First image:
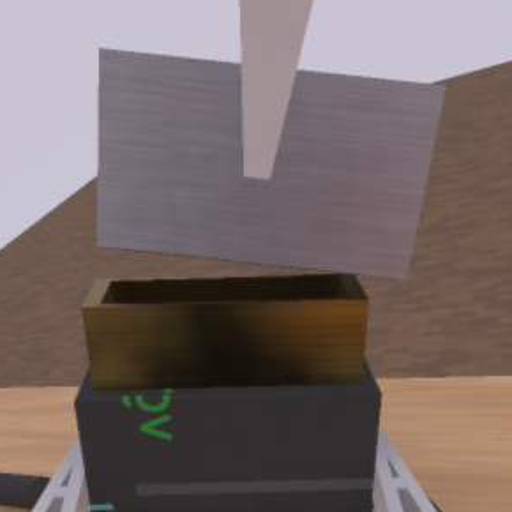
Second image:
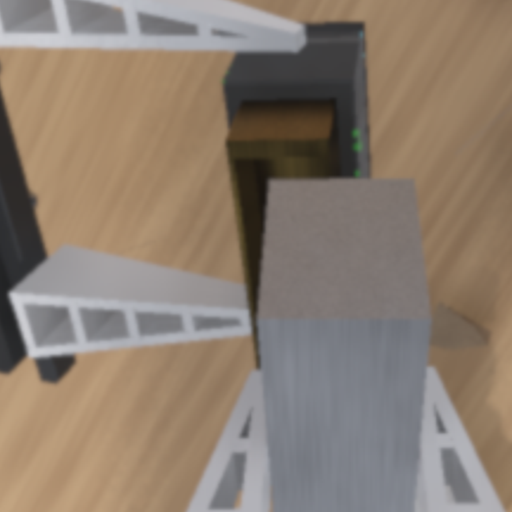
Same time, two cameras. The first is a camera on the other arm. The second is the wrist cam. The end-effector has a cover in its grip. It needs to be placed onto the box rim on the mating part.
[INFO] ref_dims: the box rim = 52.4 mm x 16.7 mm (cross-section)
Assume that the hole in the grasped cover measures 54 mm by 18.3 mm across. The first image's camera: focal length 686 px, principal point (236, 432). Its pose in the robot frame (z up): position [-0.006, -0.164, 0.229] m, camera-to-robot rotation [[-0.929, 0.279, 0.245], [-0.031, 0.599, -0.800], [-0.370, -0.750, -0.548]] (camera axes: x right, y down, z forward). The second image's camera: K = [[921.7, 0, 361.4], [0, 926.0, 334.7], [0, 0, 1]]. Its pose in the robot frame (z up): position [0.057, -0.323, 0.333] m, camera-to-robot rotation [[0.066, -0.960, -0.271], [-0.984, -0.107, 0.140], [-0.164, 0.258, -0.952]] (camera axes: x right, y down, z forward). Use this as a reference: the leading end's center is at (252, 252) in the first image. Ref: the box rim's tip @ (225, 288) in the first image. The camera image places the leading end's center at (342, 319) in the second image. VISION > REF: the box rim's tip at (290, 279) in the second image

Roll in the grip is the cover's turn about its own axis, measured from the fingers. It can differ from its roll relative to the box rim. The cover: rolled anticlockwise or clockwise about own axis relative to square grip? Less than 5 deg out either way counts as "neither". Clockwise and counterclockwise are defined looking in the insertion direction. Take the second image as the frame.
neither
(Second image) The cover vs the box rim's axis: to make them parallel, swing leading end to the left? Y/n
No
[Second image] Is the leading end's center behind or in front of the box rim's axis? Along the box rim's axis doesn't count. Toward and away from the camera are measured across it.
Behind
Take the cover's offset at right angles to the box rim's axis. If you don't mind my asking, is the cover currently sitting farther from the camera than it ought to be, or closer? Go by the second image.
farther
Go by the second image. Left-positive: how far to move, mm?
10.0 mm
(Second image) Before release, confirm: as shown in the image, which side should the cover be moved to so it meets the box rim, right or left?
Left
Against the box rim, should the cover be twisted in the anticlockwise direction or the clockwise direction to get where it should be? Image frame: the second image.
anticlockwise
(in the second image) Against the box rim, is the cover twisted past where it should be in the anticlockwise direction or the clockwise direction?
clockwise
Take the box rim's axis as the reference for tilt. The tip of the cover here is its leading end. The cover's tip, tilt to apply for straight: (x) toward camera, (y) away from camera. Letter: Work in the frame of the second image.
y
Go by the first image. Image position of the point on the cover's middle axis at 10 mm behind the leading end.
(258, 201)
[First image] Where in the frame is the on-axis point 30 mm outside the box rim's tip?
(220, 118)
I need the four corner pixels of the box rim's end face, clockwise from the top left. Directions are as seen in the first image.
(96, 279), (353, 272), (369, 299), (81, 307)
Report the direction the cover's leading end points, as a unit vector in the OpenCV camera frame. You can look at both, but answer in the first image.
[-0.10, 0.90, 0.43]
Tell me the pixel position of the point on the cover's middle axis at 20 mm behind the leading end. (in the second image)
(343, 403)
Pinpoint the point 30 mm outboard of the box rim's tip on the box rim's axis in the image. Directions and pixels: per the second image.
(267, 386)
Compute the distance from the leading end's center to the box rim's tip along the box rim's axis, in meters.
0.0044 m
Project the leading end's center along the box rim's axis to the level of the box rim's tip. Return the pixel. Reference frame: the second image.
(343, 305)
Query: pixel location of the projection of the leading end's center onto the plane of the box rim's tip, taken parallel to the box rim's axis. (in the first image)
(253, 274)
